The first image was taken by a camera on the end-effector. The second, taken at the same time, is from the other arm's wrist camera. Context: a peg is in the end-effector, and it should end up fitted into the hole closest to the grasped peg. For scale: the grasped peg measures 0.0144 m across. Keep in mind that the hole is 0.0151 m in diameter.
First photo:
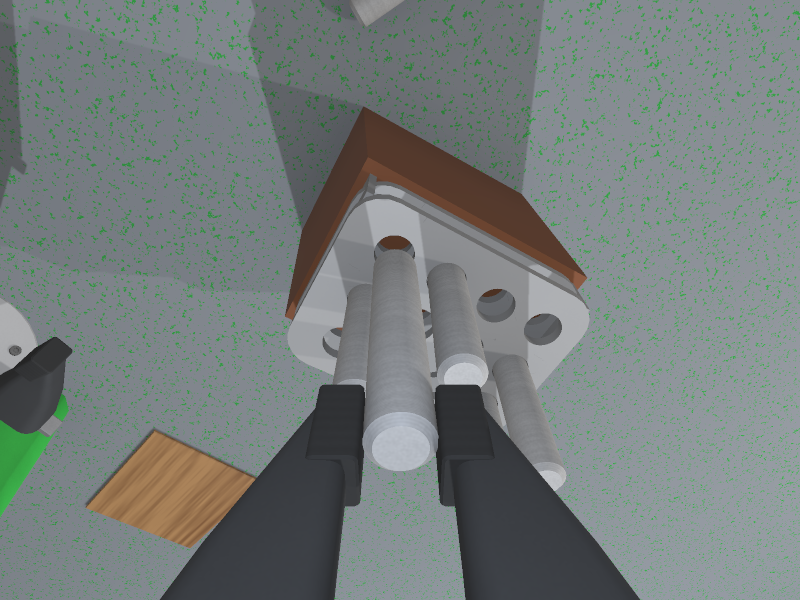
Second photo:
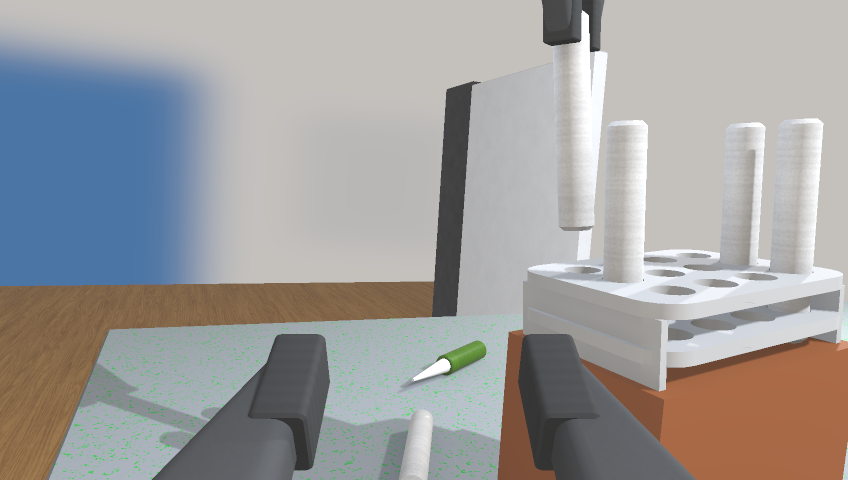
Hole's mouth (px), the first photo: [394, 254]
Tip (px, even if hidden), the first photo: [394, 267]
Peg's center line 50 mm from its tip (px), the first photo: [397, 344]
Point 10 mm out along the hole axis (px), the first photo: [394, 266]
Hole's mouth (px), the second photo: [582, 269]
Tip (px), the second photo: [576, 230]
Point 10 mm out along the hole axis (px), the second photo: [582, 246]
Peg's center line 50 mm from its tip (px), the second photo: [572, 107]
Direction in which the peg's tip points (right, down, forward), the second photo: [0.05, 0.99, 0.08]
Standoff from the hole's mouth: 16.5 mm
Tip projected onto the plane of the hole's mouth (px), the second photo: [575, 269]
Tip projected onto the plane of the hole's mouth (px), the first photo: [395, 247]
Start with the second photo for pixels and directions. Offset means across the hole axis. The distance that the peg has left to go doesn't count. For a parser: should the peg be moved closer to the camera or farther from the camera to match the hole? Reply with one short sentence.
It should be moved closer to the camera.
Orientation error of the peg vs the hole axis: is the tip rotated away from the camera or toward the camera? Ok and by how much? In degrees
Toward, 2°
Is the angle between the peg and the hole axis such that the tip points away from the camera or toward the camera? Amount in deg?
Toward, 2°
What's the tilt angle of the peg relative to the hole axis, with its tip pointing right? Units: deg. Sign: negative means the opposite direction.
3
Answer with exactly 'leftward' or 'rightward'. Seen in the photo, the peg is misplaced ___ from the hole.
leftward
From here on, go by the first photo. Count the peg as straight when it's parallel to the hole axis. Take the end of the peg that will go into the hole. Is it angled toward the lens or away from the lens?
Away from the lens
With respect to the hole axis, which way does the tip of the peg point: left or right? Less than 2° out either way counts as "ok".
ok
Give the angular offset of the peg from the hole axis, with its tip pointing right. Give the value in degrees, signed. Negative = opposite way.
-1
